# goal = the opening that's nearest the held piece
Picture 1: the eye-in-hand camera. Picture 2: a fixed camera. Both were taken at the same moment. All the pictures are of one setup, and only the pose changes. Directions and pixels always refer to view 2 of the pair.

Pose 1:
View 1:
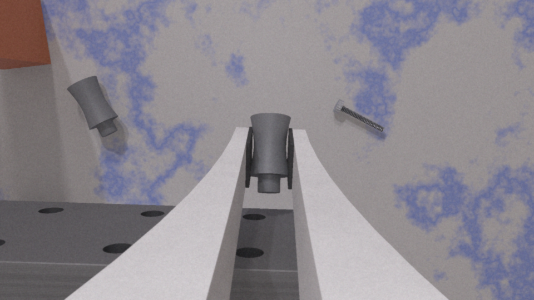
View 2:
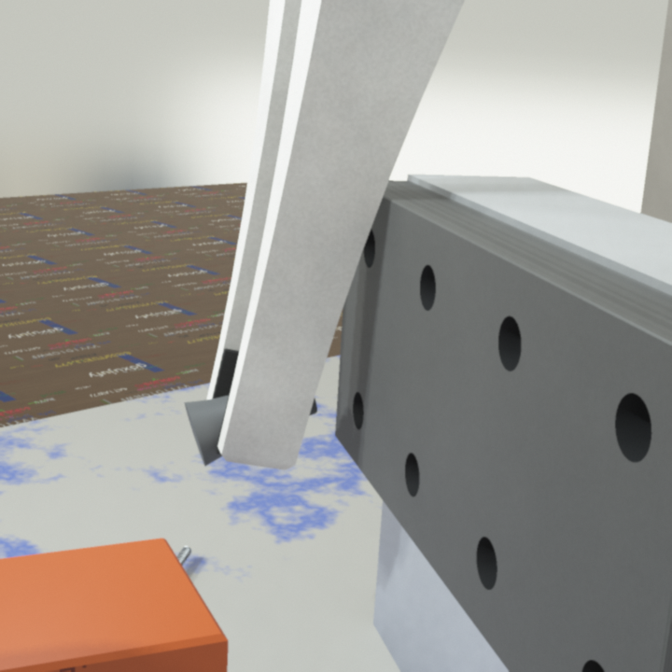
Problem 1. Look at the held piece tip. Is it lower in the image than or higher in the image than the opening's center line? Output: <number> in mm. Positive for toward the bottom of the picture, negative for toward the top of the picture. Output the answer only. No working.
-3.8

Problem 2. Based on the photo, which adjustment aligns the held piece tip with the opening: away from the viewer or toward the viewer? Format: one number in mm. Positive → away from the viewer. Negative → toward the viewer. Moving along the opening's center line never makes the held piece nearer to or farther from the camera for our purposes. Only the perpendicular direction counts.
-4.2

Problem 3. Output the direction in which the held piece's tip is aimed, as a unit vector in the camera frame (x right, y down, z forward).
[0.94, -0.30, 0.18]

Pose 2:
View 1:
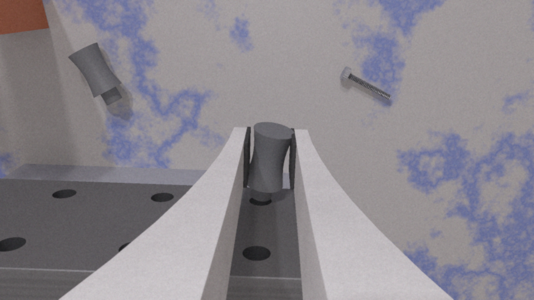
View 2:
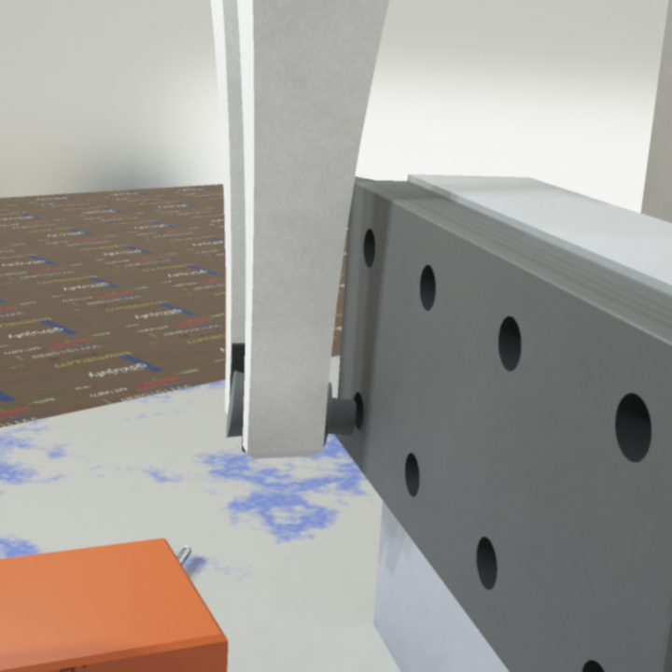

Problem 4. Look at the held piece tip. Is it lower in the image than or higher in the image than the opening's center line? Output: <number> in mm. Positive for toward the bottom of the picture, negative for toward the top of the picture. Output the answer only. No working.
1.7

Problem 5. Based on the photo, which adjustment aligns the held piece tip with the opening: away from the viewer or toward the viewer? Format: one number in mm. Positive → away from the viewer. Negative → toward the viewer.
-0.6

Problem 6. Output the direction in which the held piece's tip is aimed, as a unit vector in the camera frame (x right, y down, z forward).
[0.98, 0.13, 0.14]

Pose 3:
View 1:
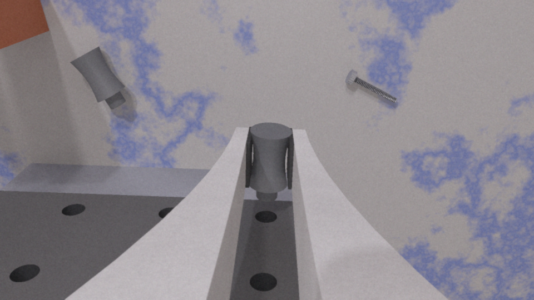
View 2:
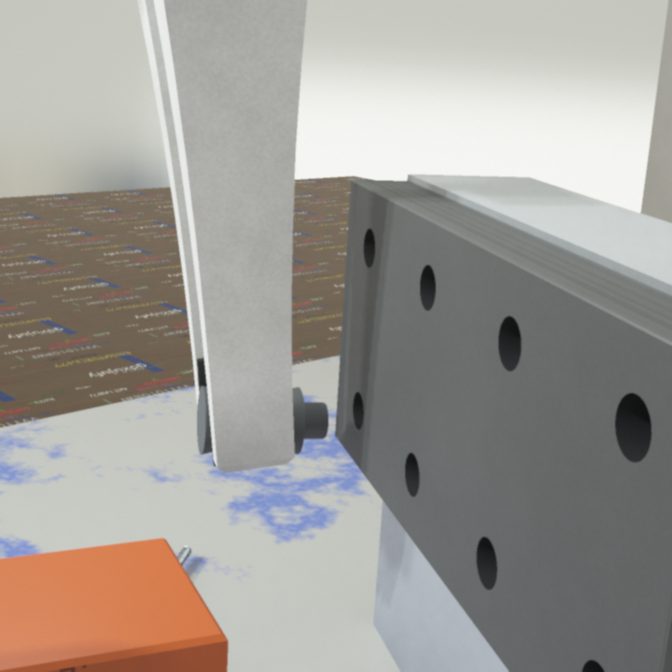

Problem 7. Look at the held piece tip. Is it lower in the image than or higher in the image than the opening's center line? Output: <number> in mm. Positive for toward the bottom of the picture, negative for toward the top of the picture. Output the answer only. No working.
2.0

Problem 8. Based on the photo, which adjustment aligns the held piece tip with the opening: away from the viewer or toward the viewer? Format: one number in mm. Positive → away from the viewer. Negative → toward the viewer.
-0.7

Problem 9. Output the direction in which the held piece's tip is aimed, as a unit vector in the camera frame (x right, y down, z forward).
[0.97, 0.02, 0.25]

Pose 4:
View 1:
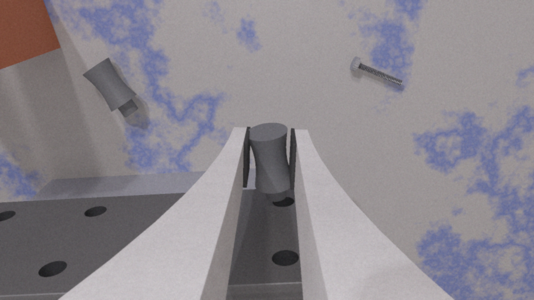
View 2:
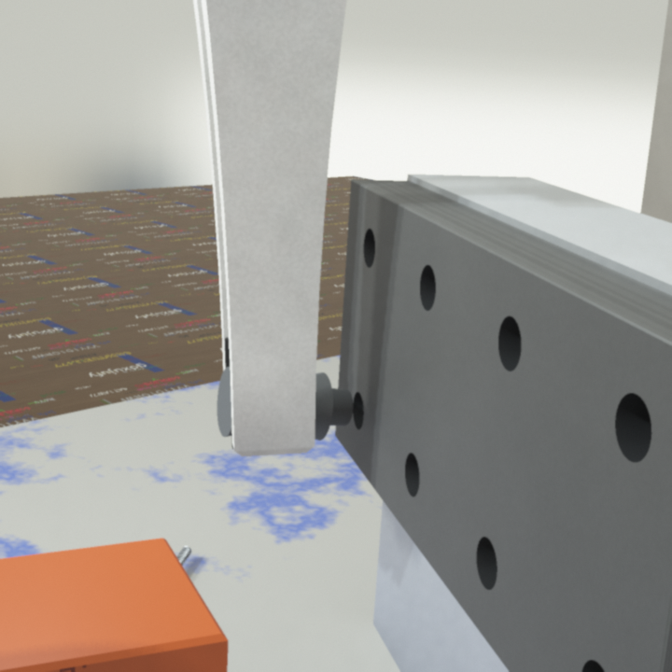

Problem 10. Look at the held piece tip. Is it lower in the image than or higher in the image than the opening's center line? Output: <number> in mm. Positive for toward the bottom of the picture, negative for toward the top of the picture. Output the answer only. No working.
-0.8

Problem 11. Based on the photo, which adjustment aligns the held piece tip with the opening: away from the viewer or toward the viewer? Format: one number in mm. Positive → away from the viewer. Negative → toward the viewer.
3.0

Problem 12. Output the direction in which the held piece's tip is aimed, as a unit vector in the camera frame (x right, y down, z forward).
[0.93, 0.07, 0.35]

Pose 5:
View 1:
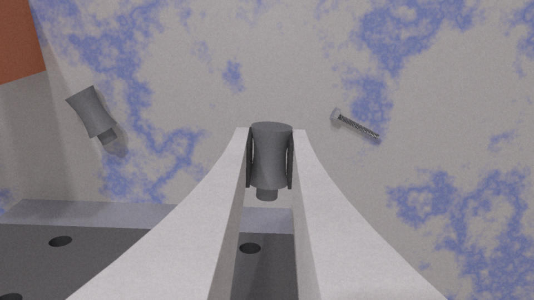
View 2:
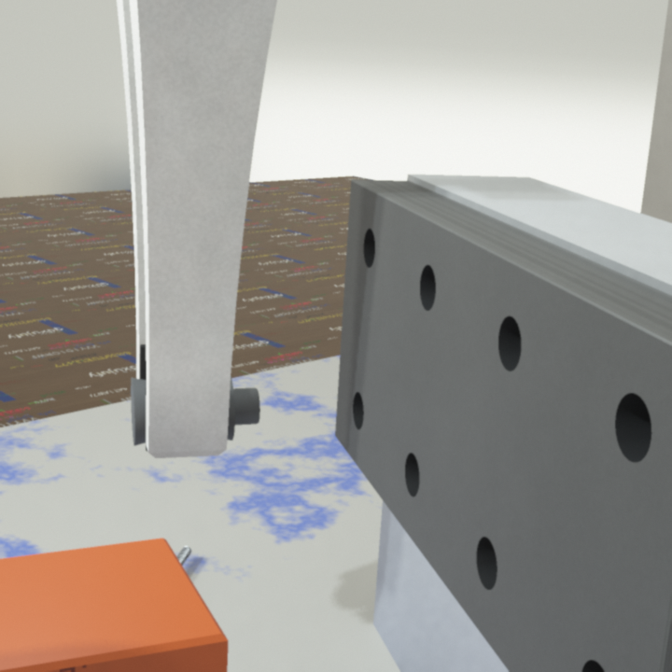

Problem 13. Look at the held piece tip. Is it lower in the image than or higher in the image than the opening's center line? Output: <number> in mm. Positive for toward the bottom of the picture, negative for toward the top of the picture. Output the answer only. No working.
-1.9

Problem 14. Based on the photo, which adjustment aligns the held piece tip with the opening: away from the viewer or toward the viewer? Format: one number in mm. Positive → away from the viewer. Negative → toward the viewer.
-5.7

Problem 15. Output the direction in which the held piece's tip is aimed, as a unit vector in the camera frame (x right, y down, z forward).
[0.97, -0.03, 0.22]

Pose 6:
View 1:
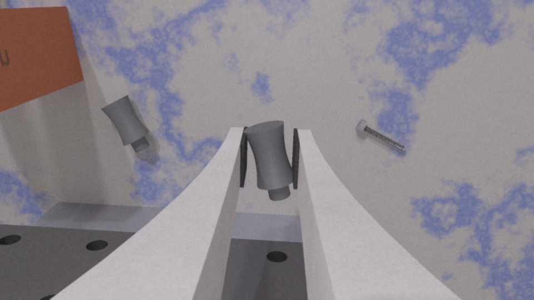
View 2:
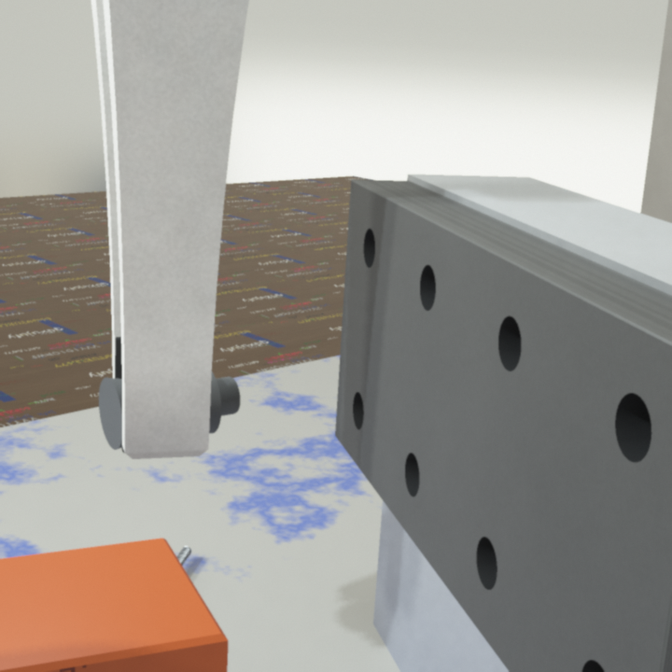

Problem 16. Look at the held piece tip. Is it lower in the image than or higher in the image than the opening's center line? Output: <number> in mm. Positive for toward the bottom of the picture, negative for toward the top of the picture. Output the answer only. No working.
-4.5

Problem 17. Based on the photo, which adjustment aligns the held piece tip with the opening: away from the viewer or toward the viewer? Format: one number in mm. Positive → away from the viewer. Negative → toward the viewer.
1.3

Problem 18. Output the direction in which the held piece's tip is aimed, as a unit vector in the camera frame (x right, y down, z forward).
[0.87, -0.11, 0.49]
